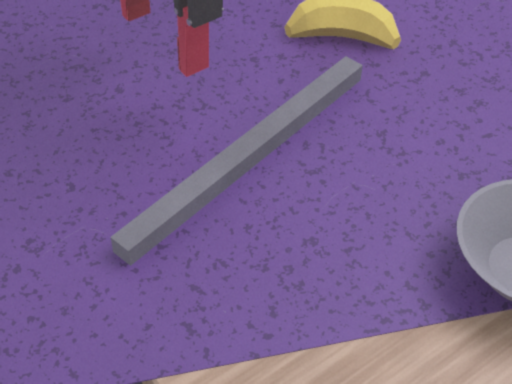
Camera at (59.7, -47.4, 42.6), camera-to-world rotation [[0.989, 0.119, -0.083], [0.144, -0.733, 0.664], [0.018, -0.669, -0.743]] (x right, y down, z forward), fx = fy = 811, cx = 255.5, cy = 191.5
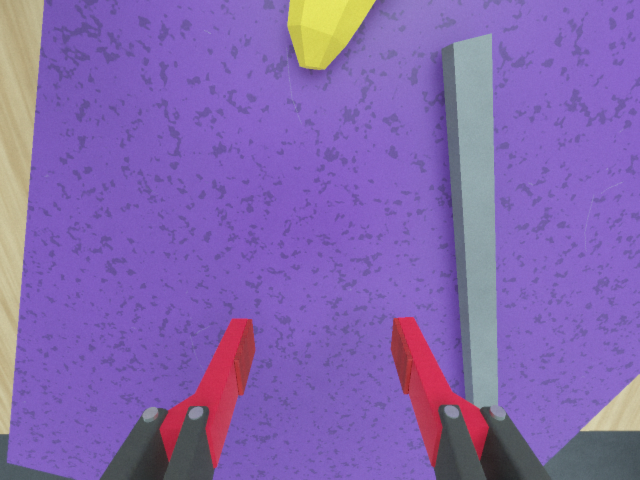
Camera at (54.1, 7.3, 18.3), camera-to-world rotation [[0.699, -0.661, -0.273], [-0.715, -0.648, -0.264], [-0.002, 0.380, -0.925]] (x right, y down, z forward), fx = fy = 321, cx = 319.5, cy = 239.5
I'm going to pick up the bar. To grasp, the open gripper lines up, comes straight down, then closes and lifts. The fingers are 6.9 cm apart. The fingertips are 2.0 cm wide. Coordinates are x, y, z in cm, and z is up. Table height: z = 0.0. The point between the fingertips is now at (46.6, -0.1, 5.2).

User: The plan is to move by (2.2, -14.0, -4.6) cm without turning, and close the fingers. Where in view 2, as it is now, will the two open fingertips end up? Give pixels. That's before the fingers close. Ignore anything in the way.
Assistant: (432, 384) and (526, 383)

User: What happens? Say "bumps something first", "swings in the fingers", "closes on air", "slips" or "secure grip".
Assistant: secure grip

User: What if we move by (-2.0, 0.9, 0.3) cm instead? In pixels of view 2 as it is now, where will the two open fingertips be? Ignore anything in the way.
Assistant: (213, 350) and (351, 350)

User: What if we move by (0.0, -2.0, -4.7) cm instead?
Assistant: (291, 305) and (397, 304)

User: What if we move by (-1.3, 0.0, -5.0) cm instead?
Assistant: (255, 296) and (360, 295)

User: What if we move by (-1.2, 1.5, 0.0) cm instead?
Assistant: (216, 331) and (354, 330)
